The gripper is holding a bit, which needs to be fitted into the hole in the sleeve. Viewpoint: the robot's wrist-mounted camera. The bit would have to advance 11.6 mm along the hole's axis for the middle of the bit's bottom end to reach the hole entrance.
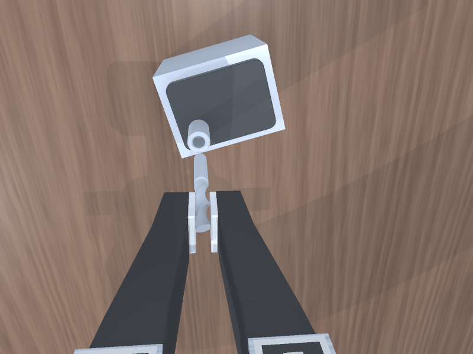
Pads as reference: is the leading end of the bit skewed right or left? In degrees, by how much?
1° left
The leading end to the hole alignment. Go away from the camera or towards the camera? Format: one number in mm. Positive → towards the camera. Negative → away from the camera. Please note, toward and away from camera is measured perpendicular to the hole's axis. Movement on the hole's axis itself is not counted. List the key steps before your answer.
Leading end at [200, 158], hole at [198, 142]
Gap along the axis ≈ 11.6 mm
Pushed straight in, it lands at [200, 150]
Its miss has a component of 8.0 px away from the camera
Scale that way ≈ 1.69 px/mm
Offset = 8.0 / 1.69 = 4.7 mm
Final answer: +4.7
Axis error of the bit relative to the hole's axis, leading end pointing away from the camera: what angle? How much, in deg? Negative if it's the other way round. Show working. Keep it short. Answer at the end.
Leading end at [200, 158]
50 mm back along its center line: [202, 206]
If it were straight, that would be at [200, 206]
The difference has a component of 0.0 px towards the camera
At about 2.15 px/mm, that's 0.0 / 2.15 = 0.0 mm
Its rear end leans asin(0.0 / 50) = 0° that way
Final answer: 0
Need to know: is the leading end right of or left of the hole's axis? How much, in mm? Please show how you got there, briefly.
Leading end at [200, 158], hole at [198, 142]
Gap along the axis ≈ 11.6 mm
Pushed straight in, it lands at [200, 150]
Its miss has a component of 1.1 px right
Scale that way ≈ 1.82 px/mm
Offset = 1.1 / 1.82 = 0.6 mm
Final answer: 0.6 mm right
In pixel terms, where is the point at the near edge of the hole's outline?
[198, 136]
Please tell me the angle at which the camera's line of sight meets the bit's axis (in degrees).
23
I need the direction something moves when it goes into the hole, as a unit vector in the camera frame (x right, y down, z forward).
[-0.09, -0.43, 0.90]
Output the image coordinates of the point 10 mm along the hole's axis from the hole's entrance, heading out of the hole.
[198, 149]
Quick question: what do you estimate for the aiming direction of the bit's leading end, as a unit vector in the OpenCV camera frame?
[-0.11, -0.43, 0.90]
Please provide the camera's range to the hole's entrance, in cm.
20.1 cm
